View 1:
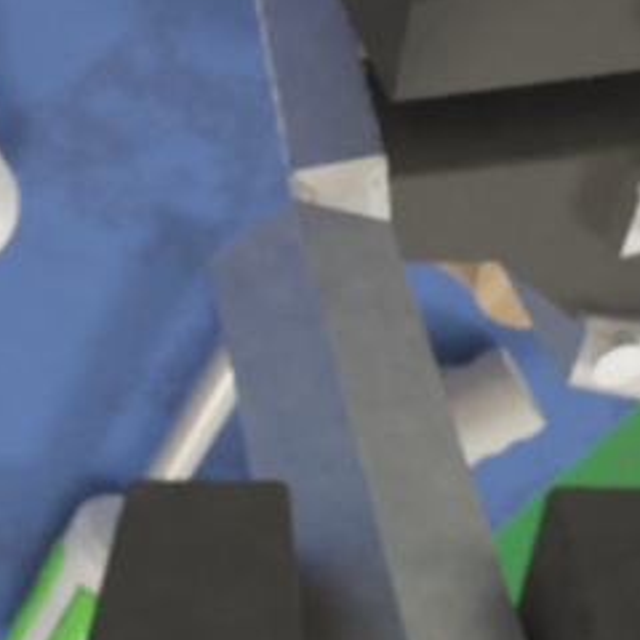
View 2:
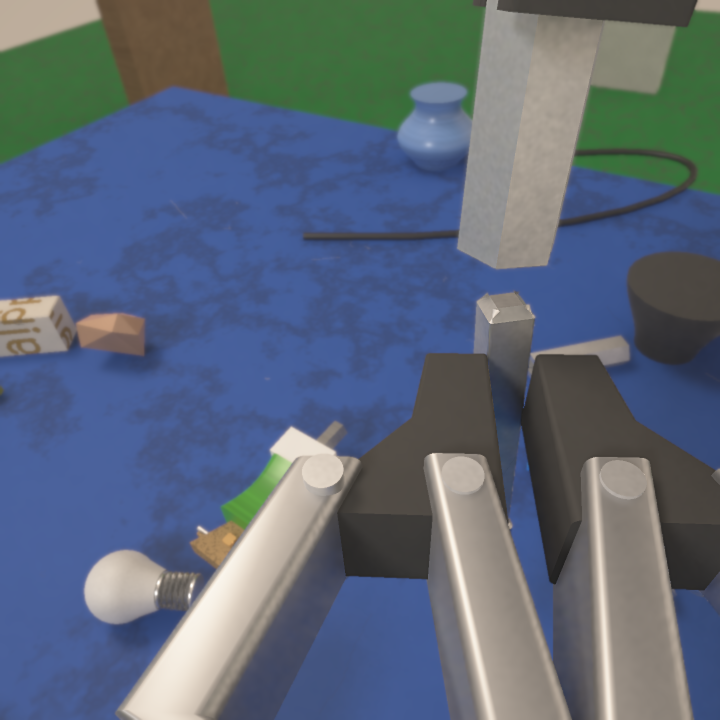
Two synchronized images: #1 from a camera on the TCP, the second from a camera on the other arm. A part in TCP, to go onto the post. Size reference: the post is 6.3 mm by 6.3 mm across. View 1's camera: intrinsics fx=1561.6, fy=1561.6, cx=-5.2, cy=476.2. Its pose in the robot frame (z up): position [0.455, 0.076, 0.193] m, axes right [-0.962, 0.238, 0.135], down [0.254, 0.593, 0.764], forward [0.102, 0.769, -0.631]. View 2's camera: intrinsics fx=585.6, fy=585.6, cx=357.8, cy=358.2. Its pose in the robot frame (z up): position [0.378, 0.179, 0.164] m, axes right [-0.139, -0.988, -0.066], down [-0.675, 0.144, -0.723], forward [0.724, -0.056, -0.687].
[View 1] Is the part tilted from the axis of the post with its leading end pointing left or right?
left
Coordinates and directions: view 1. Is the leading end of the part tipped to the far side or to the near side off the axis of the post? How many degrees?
4° to the far side
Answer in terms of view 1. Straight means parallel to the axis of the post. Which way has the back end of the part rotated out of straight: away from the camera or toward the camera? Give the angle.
Toward the camera, 4°
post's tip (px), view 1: (344, 211)
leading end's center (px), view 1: (302, 275)
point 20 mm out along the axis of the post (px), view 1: (391, 433)
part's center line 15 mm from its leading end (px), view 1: (343, 435)
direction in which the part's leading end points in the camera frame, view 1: [-0.03, -0.73, 0.68]
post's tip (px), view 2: (506, 300)
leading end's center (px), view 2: (505, 247)
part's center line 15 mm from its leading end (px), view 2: (525, 133)
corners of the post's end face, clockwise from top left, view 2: (481, 293), (517, 288), (531, 307), (493, 312)
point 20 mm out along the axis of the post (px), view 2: (520, 149)
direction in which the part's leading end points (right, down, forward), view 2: [-0.01, 0.79, 0.61]
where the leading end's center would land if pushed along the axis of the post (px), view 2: (502, 287)
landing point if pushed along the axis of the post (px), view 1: (291, 214)
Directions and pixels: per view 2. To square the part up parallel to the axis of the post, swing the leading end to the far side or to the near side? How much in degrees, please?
1° to the near side
